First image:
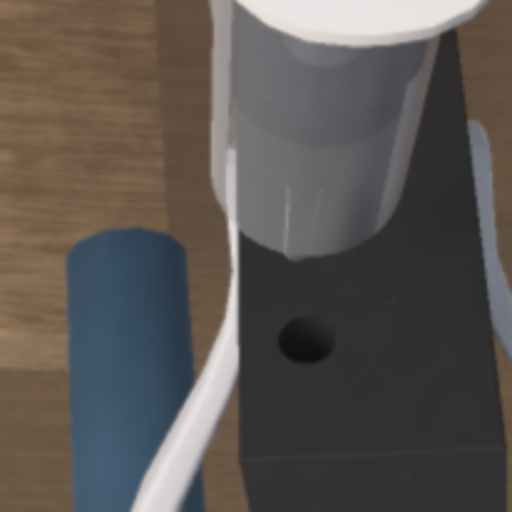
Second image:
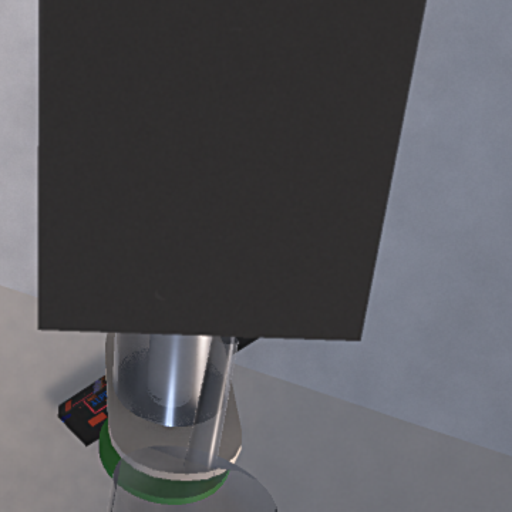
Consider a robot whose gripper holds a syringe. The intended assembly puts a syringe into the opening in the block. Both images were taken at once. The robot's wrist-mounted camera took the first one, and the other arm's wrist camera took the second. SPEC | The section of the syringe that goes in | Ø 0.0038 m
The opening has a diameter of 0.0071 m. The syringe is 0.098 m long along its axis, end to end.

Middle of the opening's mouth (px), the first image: [307, 339]
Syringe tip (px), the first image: [296, 249]
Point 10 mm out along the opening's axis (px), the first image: [300, 291]
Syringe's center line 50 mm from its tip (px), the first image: [325, 26]
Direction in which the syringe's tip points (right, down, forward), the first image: [0.10, 0.43, 0.90]
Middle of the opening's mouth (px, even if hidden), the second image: [241, 240]
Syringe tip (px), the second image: [225, 338]
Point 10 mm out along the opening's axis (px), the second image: [233, 312]
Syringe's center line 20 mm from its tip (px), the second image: [196, 484]
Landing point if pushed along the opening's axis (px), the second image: [237, 229]
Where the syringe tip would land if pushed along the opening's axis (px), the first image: [308, 326]
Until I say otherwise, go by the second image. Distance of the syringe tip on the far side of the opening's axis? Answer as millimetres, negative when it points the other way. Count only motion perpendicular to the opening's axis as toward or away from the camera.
2
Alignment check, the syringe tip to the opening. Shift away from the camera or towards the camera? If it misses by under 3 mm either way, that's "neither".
neither
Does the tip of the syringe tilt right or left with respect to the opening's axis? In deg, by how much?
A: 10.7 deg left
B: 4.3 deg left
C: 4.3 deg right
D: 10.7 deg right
C
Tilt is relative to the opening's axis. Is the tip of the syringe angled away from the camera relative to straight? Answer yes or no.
yes
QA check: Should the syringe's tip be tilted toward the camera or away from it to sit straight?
The tip should be tilted 15.3° toward the camera.
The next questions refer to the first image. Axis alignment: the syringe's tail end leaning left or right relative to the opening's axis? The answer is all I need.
Right
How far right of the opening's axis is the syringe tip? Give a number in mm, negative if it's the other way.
0
